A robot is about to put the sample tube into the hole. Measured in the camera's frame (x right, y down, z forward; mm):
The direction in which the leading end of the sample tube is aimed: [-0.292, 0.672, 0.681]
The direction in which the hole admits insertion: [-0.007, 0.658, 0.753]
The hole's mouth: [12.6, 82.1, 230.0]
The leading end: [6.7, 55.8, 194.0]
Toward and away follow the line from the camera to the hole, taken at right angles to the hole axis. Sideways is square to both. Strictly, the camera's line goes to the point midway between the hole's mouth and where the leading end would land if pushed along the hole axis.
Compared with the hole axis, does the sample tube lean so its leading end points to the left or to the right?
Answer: Left
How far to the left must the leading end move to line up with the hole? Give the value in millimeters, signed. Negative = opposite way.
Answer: -6
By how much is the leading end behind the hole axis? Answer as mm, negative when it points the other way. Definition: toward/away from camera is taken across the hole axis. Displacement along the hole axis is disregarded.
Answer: -5
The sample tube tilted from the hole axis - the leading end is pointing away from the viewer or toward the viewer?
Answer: Toward
